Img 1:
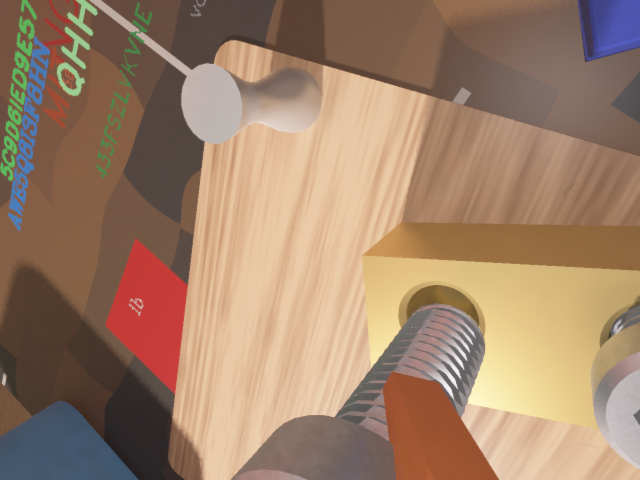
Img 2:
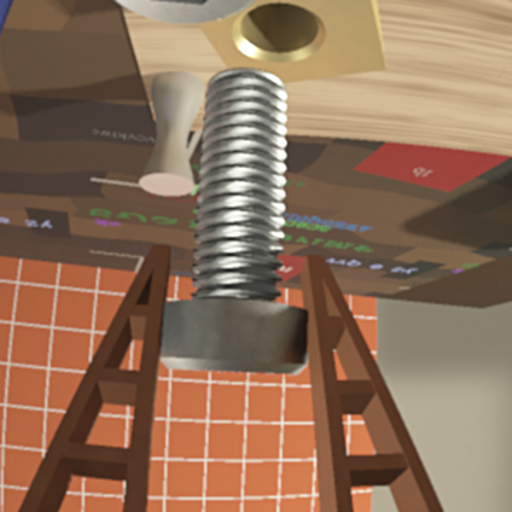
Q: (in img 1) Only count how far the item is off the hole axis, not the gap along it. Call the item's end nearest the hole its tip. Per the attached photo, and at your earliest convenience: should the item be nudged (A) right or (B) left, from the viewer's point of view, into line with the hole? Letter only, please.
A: B
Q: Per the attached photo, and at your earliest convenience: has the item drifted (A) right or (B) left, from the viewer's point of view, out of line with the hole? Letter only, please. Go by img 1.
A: A
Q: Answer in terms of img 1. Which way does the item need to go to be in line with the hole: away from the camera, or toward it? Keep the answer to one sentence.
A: It needs to go away from the camera.
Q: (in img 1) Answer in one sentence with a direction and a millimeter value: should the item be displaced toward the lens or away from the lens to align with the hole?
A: It should be displaced 8.3 mm away from the lens.
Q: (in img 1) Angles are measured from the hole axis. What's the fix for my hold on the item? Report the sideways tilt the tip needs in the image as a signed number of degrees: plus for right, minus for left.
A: -2°
